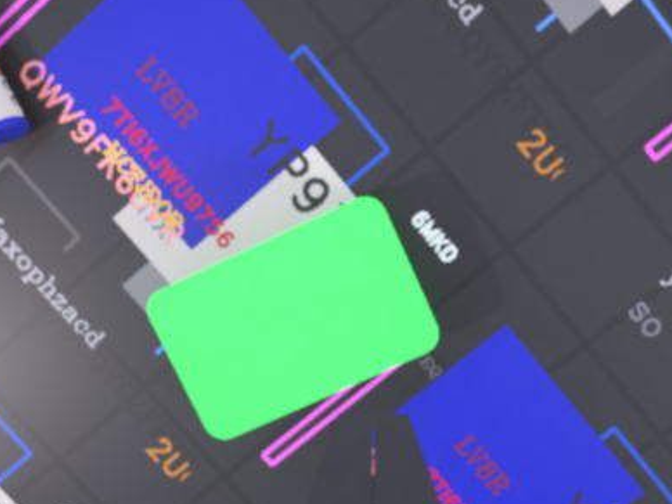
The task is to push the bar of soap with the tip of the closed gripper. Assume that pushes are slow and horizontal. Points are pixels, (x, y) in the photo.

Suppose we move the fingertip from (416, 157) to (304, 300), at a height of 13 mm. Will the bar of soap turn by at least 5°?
No.
